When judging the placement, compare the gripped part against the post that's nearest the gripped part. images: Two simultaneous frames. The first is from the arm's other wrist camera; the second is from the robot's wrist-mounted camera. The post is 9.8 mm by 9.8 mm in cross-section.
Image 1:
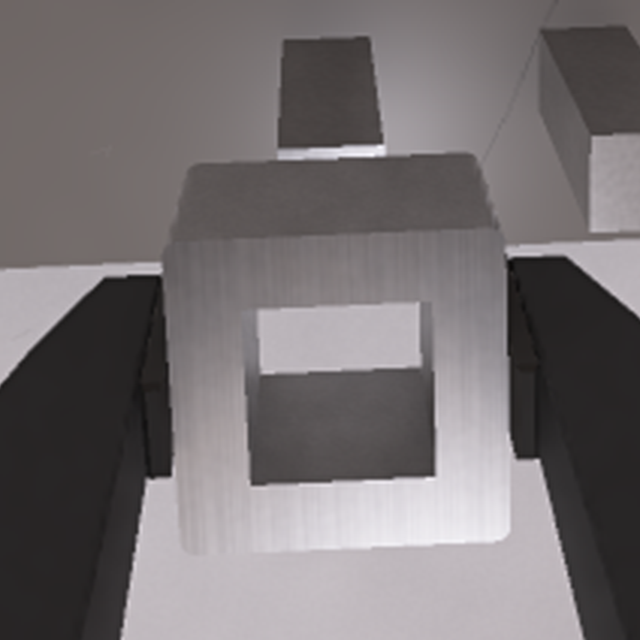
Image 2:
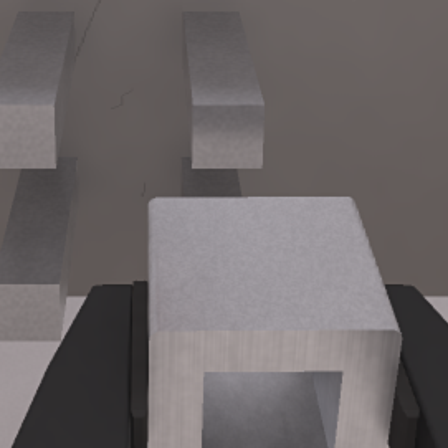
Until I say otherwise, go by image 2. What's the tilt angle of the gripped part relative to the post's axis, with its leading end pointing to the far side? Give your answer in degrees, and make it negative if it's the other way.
-6
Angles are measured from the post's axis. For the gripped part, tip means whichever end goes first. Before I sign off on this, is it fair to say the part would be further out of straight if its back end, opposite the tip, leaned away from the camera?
Yes
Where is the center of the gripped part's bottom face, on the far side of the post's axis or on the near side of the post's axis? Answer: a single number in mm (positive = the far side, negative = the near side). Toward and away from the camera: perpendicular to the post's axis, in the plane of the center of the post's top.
2.4
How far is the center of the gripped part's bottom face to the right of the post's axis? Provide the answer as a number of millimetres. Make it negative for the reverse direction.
-0.5
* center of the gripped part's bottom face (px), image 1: (337, 295)
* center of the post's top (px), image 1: (332, 196)
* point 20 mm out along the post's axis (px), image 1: (337, 306)
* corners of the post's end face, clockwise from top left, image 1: (276, 150), (384, 145), (387, 242), (281, 247)
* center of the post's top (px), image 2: (228, 137)
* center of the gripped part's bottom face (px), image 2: (247, 275)
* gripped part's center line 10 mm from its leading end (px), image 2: (260, 360)
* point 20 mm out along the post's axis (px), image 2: (245, 239)
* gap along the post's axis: 22.6 mm
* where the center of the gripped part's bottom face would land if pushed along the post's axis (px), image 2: (226, 153)
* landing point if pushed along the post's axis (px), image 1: (332, 172)
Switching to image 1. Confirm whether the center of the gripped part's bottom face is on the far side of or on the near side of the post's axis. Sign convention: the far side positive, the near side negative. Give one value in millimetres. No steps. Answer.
-2.5
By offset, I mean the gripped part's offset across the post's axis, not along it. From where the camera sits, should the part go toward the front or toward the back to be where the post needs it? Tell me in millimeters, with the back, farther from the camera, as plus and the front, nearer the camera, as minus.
+2.5 mm
